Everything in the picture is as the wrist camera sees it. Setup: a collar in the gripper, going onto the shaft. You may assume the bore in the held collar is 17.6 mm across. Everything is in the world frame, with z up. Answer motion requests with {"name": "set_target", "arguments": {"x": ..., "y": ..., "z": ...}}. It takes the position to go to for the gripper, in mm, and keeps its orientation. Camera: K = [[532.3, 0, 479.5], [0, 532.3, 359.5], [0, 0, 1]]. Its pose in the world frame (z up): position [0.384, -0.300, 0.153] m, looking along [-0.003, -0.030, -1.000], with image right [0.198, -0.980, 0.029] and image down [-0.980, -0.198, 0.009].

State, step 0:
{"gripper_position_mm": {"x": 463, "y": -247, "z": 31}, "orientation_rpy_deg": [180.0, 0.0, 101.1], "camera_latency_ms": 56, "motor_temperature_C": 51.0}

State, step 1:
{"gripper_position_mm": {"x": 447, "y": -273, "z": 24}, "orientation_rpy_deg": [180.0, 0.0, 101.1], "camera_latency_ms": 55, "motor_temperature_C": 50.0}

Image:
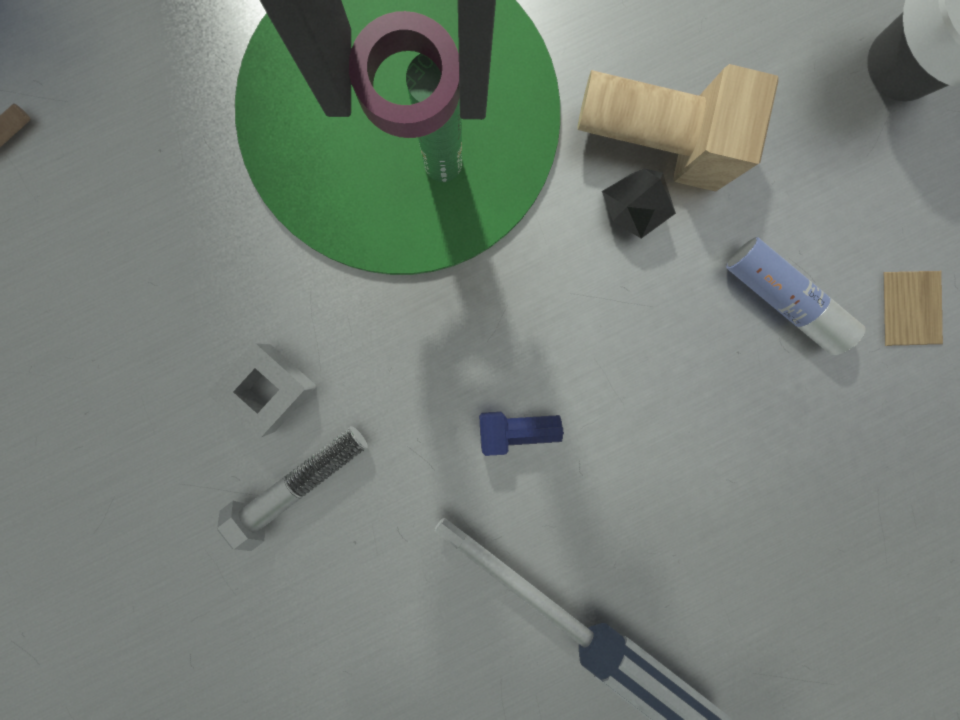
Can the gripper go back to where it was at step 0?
{"name": "set_target", "arguments": {"x": 463, "y": -247, "z": 31}}
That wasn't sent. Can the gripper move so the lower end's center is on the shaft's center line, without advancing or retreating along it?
{"name": "set_target", "arguments": {"x": 450, "y": -279, "z": 24}}
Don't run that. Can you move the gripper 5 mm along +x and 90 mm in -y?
{"name": "set_target", "arguments": {"x": 452, "y": -363, "z": 24}}
